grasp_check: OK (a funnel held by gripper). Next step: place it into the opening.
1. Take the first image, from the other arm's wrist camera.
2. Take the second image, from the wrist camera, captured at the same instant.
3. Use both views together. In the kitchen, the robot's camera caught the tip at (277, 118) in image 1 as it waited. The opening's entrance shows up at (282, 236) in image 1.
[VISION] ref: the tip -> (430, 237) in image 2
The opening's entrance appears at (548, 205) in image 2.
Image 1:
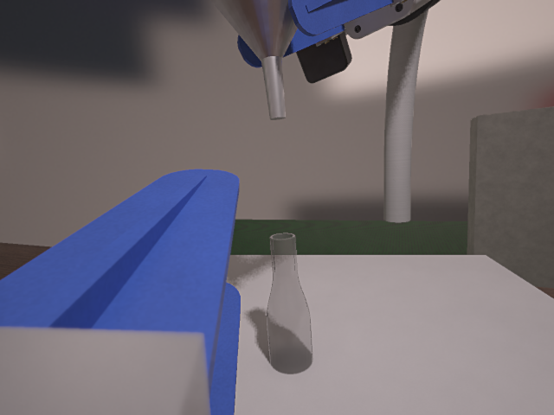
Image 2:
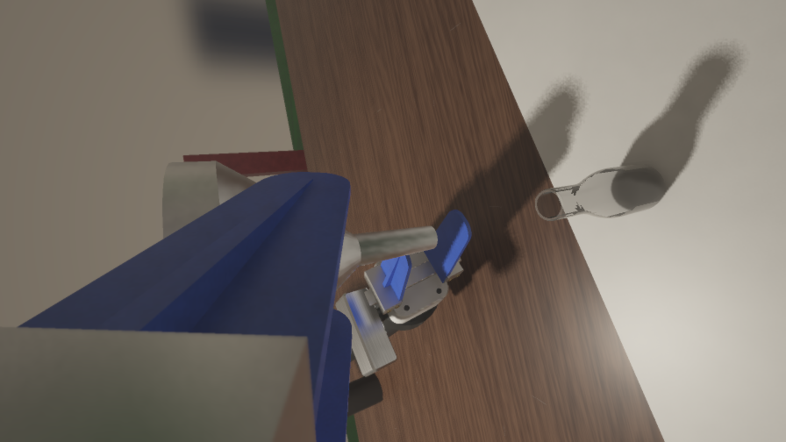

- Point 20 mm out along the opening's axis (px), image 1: (280, 203)
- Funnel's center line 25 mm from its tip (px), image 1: (272, 71)
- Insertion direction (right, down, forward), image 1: [0.07, 0.99, 0.14]
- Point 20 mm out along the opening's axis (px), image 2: (519, 210)
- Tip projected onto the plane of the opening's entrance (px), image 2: (546, 212)
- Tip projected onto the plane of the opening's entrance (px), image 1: (286, 237)
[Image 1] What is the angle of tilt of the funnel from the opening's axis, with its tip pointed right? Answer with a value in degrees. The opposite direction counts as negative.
2
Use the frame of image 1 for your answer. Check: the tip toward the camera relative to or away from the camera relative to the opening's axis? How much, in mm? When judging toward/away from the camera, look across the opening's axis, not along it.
Toward, 3.3 mm
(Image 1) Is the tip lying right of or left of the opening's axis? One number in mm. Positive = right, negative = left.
2.2
